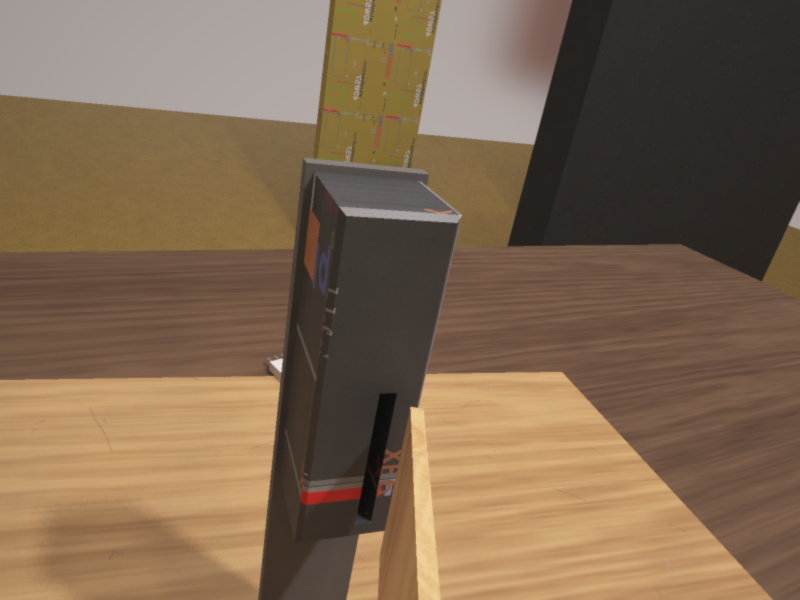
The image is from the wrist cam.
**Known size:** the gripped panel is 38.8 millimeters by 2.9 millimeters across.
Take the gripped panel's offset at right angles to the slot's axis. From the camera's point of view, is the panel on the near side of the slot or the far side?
The far side.

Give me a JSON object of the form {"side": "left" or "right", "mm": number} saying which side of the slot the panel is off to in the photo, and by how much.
{"side": "right", "mm": 3.6}

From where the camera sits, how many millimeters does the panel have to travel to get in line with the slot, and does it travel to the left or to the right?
3.6 mm, to the left

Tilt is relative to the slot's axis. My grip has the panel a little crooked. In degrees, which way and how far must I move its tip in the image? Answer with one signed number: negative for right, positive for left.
13°

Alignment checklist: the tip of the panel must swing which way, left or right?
left

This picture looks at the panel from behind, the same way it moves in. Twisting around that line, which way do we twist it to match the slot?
Counterclockwise.

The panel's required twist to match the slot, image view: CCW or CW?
CCW

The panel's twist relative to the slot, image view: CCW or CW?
CW

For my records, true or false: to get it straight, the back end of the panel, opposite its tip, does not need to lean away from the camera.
False

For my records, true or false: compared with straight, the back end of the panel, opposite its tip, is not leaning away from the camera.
True
